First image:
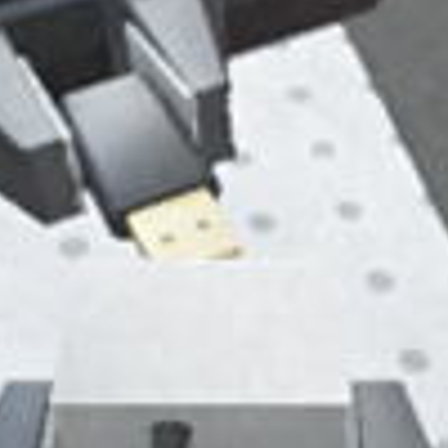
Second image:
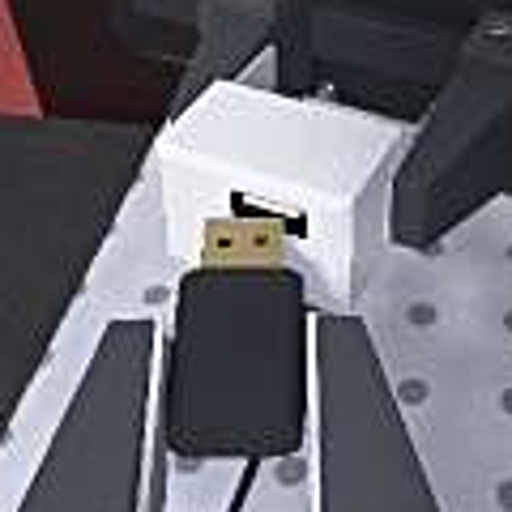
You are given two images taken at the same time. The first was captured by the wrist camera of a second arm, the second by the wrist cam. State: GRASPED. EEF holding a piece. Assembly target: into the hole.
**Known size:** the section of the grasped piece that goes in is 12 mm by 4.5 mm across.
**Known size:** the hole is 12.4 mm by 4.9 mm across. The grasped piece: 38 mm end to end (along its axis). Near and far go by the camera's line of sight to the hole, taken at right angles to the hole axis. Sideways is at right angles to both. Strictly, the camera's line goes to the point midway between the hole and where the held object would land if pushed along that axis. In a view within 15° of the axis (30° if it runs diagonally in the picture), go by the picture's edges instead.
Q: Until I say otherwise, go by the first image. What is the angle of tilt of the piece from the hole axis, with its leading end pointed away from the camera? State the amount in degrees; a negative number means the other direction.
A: -4

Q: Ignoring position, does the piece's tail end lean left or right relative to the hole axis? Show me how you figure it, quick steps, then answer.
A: Leading end at [202, 271]
30 mm back along its center line: [122, 132]
If it were straight, that would be at [211, 114]
The difference has a component of 87.5 px left
At about 6.51 px/mm, that's 87.5 / 6.51 = 13.4 mm
Its tail end leans asin(13.4 / 30) = 27° that way, so its leading end points right
So: left

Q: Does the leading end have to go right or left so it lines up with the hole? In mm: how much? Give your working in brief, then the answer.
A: Leading end at [202, 271], hole at [181, 282]
Gap along the axis ≈ 2.8 mm
Pushed straight in, it lands at [201, 288]
Its miss has a component of 20.5 px right
Scale that way ≈ 7.56 px/mm
Offset = 20.5 / 7.56 = 2.7 mm
So: left, 2.7 mm
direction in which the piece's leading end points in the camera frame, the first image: [0.45, 0.63, -0.63]
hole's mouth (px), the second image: [268, 213]
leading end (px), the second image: [244, 227]
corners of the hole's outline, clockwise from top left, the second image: [232, 190], [304, 213], [304, 238], [233, 214]
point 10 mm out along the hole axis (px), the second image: [236, 254]
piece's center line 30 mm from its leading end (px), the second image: [236, 387]
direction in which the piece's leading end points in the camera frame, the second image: [-0.01, -0.56, 0.83]
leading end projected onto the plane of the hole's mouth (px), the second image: [253, 216]

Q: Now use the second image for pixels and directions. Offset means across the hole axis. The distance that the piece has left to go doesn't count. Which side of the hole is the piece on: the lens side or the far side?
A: the far side

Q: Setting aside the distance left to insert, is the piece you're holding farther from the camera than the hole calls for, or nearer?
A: Farther
